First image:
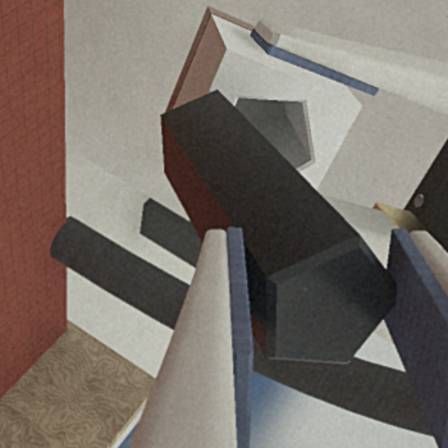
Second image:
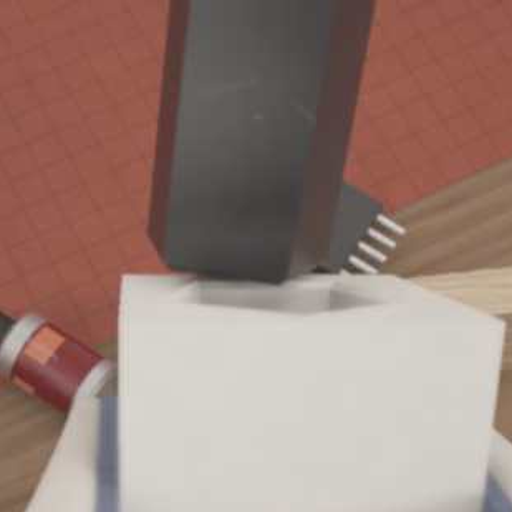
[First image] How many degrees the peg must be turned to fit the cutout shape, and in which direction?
25° clockwise
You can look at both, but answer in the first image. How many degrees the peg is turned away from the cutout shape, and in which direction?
25° counterclockwise
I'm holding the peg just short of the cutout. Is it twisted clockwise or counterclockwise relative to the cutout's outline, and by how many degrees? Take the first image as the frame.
Counterclockwise, 25 degrees.
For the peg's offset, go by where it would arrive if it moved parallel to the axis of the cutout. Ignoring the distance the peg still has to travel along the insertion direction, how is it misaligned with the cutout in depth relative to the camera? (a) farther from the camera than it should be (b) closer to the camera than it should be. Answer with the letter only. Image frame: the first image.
b
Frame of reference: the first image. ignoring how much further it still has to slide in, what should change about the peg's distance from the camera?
make it farther
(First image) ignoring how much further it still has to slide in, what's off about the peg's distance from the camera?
it's too close
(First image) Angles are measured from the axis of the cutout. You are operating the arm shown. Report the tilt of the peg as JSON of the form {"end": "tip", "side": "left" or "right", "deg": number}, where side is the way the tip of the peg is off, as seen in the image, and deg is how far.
{"end": "tip", "side": "left", "deg": 10}
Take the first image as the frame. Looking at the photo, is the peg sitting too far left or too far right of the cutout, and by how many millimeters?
Too far left, 14.7 mm
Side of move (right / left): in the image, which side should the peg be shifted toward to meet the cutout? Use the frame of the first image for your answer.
Right
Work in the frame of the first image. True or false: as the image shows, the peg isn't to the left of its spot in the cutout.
False
